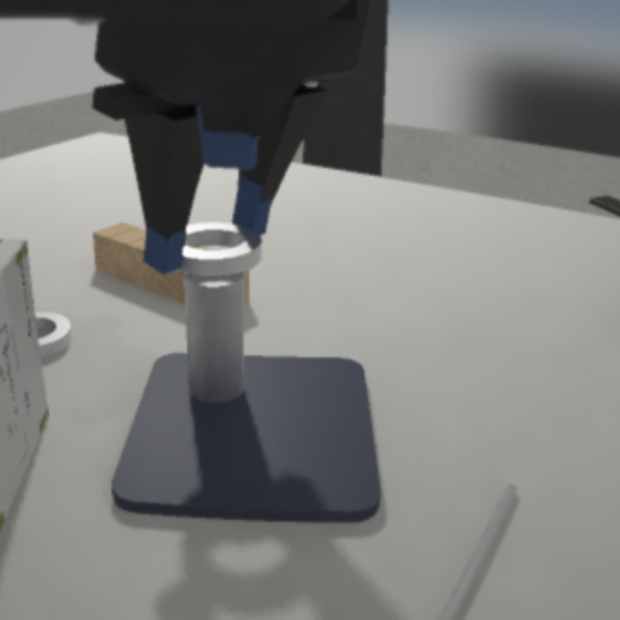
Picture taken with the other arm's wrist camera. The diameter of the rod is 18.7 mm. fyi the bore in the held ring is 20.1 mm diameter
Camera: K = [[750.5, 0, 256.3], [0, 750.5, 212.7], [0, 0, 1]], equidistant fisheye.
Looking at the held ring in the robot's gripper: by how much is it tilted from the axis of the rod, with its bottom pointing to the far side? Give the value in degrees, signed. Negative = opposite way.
0
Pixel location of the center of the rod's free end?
(213, 274)
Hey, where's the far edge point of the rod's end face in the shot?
(213, 263)
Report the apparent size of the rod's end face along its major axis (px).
59 px
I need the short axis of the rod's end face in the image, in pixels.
23 px
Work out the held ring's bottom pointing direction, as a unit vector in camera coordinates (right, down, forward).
[0.00, 0.95, 0.32]
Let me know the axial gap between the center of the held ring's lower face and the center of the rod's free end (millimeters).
5.8 mm
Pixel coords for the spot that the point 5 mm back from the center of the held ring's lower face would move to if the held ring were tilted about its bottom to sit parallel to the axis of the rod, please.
(212, 242)
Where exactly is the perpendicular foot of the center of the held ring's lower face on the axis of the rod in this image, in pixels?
(213, 257)
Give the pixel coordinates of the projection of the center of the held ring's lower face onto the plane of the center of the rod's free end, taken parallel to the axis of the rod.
(213, 274)
